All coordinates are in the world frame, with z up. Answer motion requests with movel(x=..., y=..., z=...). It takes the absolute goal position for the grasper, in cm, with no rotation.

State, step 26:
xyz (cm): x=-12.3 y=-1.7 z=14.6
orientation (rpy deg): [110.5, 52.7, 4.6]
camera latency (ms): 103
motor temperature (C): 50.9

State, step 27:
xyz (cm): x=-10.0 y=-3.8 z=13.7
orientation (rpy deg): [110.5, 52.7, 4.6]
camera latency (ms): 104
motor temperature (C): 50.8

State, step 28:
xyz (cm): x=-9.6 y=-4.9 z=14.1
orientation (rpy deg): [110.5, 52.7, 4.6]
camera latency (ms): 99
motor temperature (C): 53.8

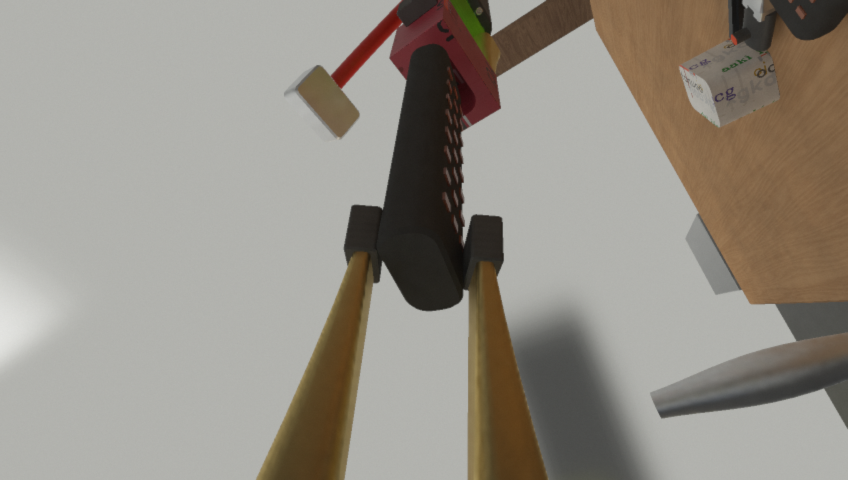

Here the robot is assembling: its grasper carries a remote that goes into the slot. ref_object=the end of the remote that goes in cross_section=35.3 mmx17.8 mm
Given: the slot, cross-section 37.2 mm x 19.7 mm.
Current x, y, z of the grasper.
x=-9.6 y=-4.9 z=14.1
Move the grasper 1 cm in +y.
movel(x=-9.6, y=-3.9, z=14.1)
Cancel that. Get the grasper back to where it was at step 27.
movel(x=-10.0, y=-3.8, z=13.7)
